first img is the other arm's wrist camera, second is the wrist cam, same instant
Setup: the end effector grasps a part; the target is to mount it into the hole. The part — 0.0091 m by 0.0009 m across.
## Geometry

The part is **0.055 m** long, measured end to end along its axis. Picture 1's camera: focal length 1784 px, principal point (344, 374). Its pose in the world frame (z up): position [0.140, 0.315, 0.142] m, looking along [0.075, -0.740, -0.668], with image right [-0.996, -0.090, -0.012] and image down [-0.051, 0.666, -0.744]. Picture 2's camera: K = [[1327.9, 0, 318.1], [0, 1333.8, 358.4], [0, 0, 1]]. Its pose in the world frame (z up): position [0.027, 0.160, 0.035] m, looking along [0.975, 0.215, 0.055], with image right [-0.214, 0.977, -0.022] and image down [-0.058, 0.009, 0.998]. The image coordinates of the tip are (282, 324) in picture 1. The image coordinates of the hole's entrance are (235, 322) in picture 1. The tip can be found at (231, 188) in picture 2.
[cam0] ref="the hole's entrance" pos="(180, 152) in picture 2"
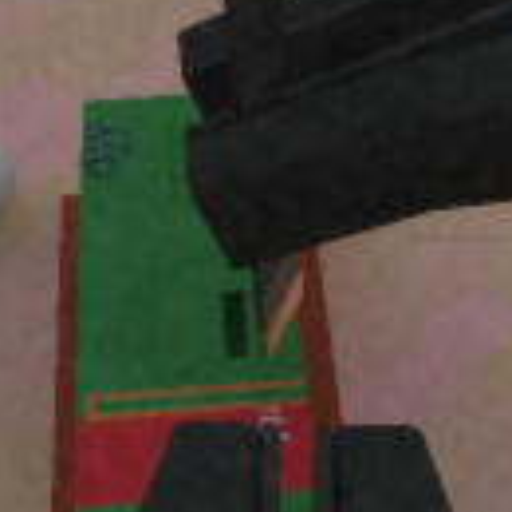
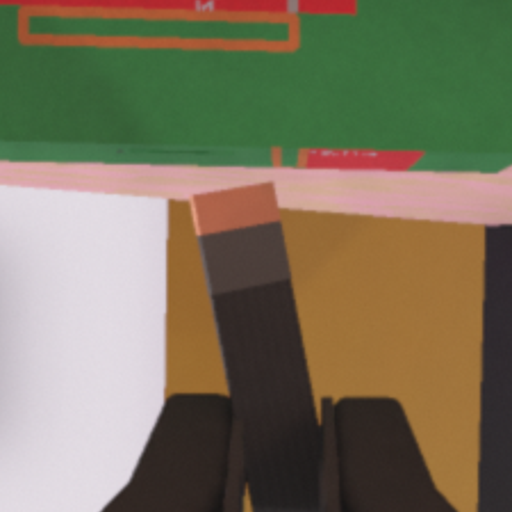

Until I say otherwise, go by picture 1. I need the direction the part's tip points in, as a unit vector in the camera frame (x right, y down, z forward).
[0.03, 0.59, 0.81]
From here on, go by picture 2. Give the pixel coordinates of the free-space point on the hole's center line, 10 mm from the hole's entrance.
(179, 249)
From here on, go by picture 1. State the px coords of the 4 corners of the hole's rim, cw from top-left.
(222, 291), (243, 290), (249, 355), (227, 356)
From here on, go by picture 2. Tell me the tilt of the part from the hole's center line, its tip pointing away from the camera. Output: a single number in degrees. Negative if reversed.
-1
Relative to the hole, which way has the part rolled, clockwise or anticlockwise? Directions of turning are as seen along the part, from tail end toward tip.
clockwise
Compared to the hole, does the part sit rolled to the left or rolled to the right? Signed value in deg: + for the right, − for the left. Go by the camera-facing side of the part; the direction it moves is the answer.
27
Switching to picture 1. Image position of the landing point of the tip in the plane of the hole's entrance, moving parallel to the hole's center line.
(283, 354)
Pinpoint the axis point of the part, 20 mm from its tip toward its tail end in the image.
(270, 191)
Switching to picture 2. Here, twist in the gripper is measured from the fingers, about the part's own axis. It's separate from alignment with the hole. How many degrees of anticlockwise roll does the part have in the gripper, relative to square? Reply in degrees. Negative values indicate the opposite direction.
-28
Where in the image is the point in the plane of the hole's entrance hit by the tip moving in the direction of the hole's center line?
(232, 148)
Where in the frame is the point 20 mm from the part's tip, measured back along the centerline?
(269, 383)
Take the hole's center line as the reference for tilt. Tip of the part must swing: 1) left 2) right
2
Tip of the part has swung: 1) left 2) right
1
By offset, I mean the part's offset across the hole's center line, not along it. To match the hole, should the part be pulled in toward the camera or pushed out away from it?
Pushed out
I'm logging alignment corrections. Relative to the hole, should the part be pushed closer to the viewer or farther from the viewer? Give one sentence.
It should be pushed farther from the viewer.
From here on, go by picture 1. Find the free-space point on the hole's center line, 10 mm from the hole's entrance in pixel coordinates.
(230, 246)
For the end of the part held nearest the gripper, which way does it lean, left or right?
left
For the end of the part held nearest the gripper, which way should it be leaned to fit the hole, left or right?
right
